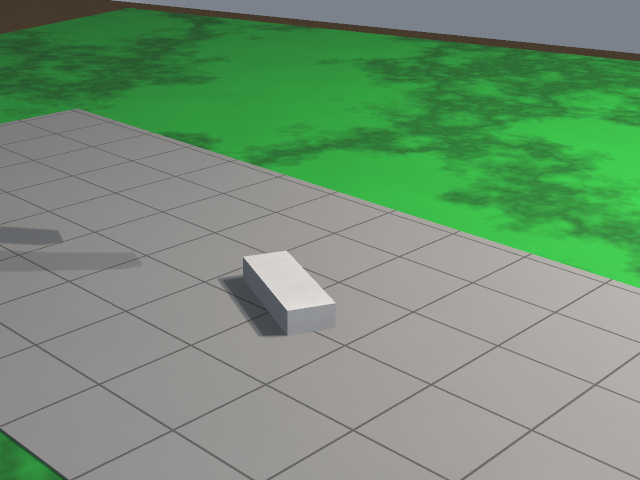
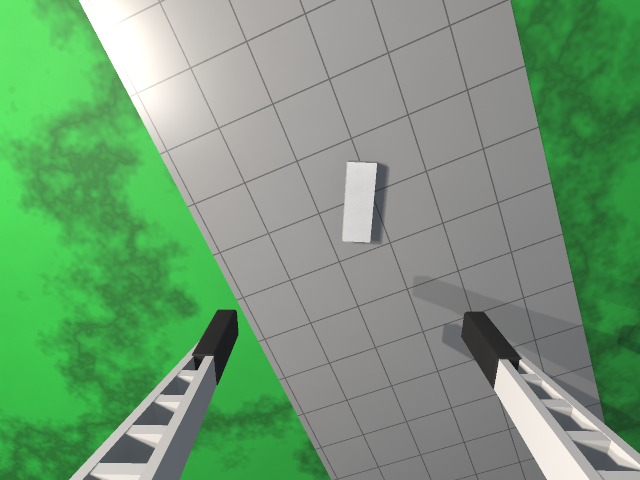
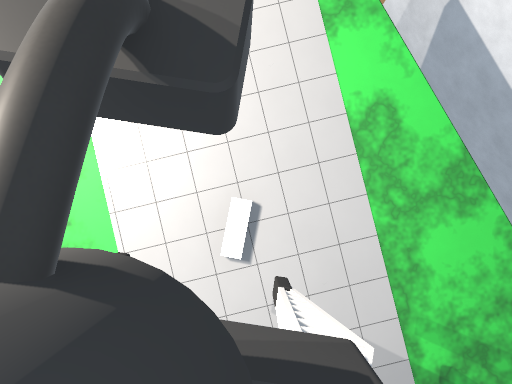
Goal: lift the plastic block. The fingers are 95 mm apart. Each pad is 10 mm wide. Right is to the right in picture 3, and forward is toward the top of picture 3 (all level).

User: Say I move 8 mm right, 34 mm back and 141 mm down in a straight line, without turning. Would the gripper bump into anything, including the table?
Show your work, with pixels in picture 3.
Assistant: Path of the gripper's tip: (201, 274) to (229, 283)
Height above the table: 131 mm to -10 mm
After 135 mm, a finger hits the table at (173, 269).
Answer: Yes.
